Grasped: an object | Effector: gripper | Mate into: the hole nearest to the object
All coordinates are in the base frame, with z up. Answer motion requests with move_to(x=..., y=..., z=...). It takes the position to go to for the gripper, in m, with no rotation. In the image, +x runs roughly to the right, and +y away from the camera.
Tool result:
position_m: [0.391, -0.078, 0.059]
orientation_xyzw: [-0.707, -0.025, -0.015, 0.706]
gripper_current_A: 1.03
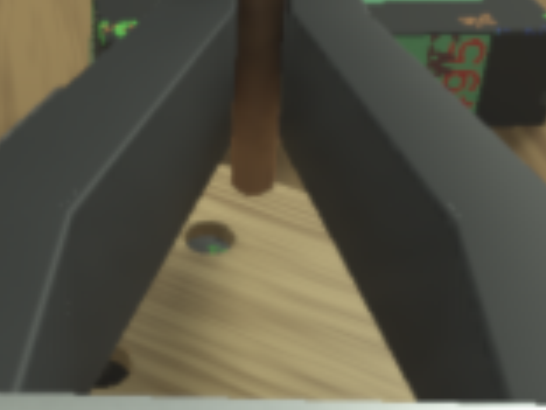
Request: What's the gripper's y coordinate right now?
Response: -0.078 m
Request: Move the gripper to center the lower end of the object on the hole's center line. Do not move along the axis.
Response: move_to(x=0.385, y=-0.084, z=0.059)
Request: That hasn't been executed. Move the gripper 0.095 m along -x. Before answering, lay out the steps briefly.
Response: Now at [0.391, -0.078, 0.059]
Move by [-0.095, 0.000, 0.000]
x: 0.391 - 0.095 = 0.296
y: -0.078 + 0.000 = -0.078
z: 0.059 + 0.000 = 0.059
Answer: move_to(x=0.296, y=-0.078, z=0.059)
